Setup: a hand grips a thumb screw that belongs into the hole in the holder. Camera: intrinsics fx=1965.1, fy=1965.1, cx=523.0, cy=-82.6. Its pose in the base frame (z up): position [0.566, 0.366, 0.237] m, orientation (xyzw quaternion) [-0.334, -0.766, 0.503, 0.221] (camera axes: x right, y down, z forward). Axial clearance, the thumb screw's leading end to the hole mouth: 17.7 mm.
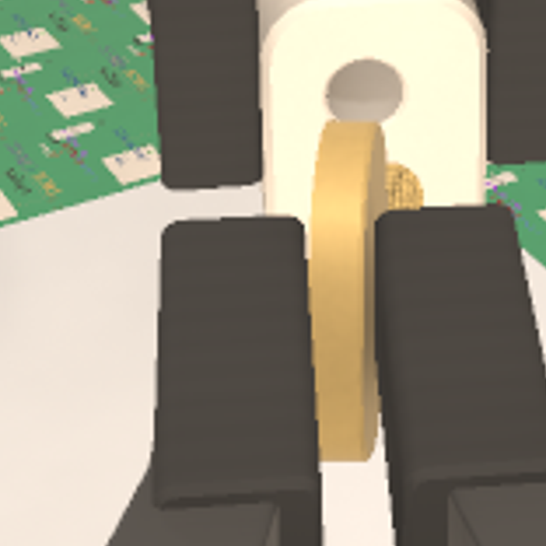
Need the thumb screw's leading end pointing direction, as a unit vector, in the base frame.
[-0.72, -0.62, -0.31]

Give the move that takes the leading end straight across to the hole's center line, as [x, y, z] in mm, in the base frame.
[0.1, -0.1, -0.5]

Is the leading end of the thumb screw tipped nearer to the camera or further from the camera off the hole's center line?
further

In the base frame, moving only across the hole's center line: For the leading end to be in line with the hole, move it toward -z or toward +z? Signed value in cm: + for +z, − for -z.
0.0

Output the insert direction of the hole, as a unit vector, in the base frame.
[-0.60, -0.80, 0.03]

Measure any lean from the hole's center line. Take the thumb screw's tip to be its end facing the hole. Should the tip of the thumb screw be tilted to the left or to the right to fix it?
The tip should be tilted to the left.
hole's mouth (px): x=365, y=96
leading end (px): x=389, y=195
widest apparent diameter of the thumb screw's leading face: 69 px
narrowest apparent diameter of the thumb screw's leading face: 66 px
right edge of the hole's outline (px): x=403, y=87
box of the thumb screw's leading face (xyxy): [355, 162, 423, 228]
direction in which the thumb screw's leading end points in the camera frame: [0.03, -0.09, 1.00]
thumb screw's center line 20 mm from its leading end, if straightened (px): x=421, y=339
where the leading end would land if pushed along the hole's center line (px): x=366, y=91
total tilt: 23 degrees
